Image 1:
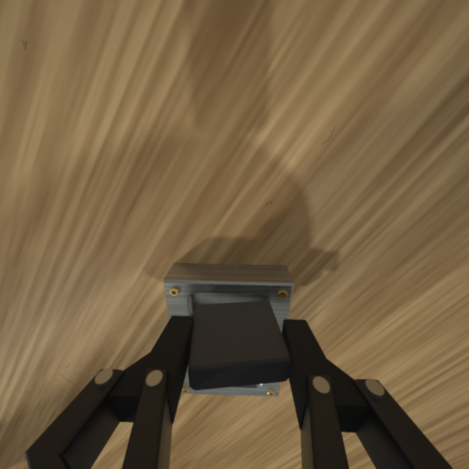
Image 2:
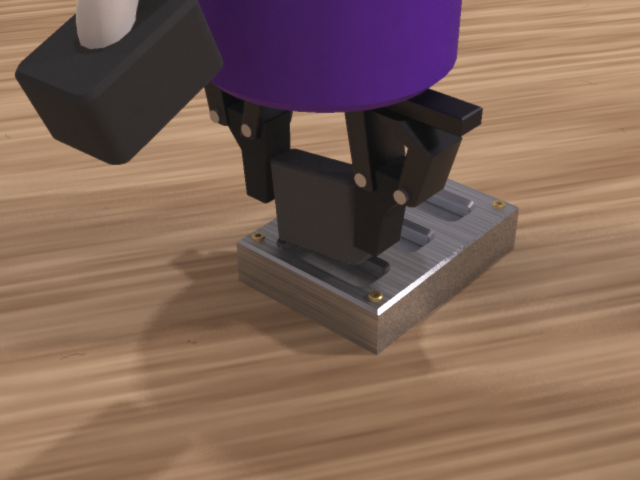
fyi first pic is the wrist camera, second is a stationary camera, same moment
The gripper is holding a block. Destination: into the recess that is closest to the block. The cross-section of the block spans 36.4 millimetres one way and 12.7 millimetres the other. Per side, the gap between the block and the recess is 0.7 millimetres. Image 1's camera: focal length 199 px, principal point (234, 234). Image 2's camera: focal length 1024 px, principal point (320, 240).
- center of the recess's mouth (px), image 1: (228, 307)
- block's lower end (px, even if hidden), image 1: (233, 311)
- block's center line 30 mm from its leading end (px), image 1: (240, 374)
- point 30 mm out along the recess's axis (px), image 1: (223, 365)
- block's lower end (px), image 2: (327, 245)
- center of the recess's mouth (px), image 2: (332, 254)
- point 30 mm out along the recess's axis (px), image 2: (332, 179)
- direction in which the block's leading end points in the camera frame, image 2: [0.08, 0.88, 0.47]
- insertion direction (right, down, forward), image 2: [0.00, 0.83, 0.56]
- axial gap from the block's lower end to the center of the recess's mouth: 2.4 mm
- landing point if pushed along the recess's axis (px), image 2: (327, 251)
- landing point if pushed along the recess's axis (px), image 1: (233, 308)
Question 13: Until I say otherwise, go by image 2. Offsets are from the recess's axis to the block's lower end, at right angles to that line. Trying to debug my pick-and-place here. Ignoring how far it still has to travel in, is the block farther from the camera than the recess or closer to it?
Farther
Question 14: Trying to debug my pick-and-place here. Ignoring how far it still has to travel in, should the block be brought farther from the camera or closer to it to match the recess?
Closer
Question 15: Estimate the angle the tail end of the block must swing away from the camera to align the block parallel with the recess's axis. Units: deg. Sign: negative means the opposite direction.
-6
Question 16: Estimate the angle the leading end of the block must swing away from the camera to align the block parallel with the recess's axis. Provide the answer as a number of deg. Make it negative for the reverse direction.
6
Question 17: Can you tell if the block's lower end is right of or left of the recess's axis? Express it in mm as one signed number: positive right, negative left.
-1.9
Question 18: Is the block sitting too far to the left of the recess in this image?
Yes
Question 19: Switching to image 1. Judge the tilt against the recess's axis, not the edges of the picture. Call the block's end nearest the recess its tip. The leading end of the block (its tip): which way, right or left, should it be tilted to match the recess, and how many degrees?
Right, 7°
